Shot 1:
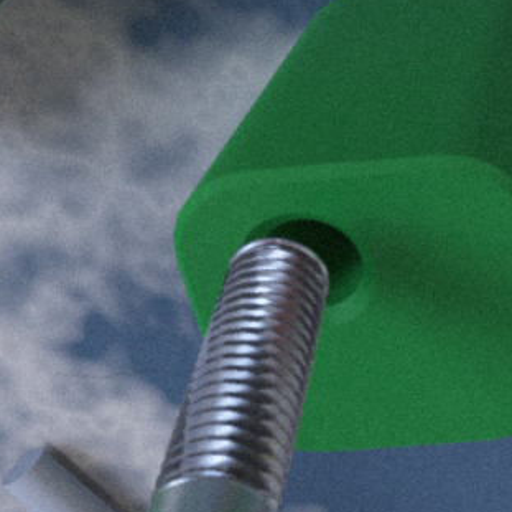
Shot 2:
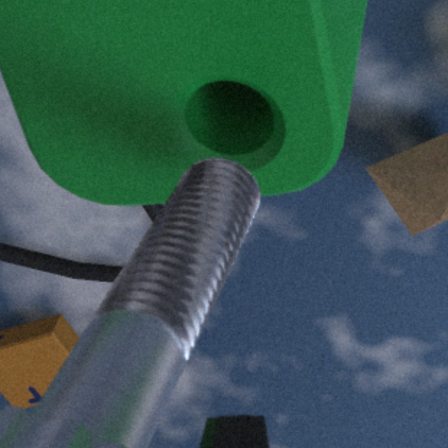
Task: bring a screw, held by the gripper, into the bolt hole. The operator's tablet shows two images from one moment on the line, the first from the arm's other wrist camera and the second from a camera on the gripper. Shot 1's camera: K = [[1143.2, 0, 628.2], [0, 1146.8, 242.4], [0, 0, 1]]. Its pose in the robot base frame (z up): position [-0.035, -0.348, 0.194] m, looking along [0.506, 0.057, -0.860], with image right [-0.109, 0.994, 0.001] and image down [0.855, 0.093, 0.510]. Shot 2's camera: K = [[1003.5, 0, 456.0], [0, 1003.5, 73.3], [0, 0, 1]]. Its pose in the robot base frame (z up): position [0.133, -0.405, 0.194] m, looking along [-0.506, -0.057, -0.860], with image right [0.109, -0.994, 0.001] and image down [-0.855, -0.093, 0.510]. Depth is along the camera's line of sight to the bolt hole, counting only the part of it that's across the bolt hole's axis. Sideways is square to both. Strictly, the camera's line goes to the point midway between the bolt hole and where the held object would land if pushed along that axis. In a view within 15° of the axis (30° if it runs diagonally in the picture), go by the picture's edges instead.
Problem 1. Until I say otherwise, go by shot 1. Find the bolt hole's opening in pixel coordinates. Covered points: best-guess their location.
(307, 272)
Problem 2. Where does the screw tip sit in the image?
(280, 274)
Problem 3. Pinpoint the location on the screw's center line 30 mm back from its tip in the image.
(226, 469)
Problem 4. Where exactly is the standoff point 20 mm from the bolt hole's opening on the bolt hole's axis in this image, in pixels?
(265, 366)
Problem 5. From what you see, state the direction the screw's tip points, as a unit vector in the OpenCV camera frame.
[-0.06, -0.62, 0.79]
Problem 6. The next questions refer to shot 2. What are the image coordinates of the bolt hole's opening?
(227, 126)
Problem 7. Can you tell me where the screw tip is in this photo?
(221, 191)
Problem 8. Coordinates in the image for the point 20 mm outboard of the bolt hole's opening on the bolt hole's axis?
(197, 210)
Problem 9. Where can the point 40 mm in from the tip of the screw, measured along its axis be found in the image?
(119, 378)
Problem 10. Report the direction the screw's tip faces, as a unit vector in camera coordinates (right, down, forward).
[0.06, -0.39, 0.92]
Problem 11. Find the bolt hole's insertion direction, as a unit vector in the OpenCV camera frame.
[0.00, -0.51, 0.86]
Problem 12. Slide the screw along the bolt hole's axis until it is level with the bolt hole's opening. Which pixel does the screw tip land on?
(233, 155)
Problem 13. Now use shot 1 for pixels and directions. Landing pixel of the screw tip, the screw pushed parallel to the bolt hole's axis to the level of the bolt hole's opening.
(298, 236)
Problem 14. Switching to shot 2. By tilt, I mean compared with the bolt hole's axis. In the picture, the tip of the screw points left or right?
right
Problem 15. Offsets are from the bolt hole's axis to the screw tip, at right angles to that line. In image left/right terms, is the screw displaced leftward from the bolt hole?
No
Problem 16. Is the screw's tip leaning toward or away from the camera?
It's leaning away from the camera.
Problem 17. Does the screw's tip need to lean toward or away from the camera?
It needs to lean toward the camera.
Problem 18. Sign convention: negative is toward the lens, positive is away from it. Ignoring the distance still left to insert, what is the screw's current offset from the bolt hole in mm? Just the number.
5
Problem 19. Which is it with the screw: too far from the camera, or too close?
Too far from the camera, 5 mm.
